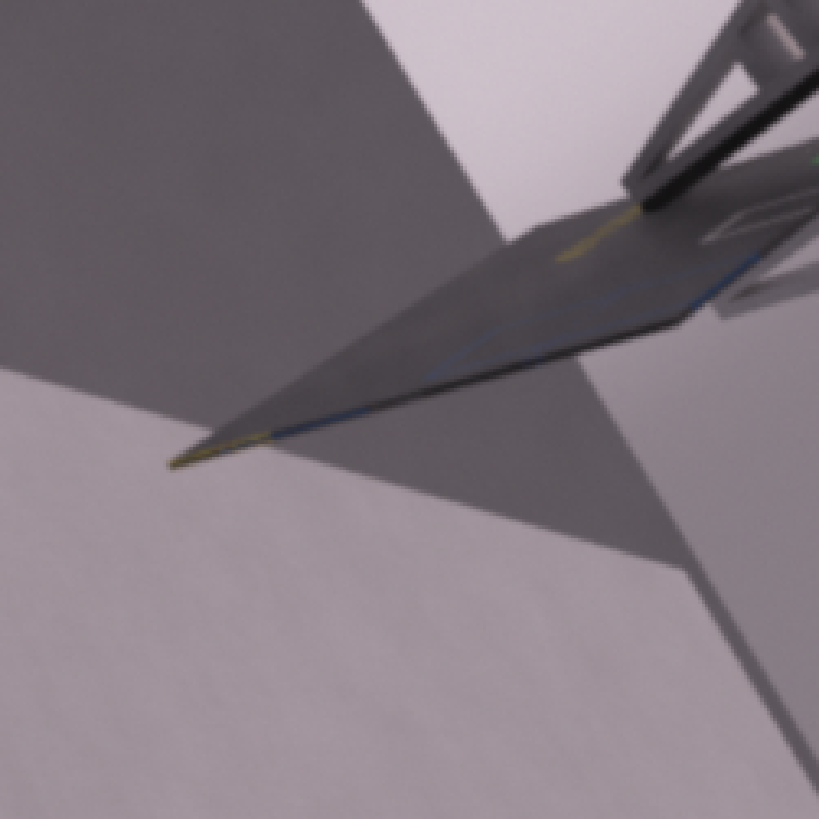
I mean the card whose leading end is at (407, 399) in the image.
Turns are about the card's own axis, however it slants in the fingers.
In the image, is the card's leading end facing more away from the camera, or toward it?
Toward

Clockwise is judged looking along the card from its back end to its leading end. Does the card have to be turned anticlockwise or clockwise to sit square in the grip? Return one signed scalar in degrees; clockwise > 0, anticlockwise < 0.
18
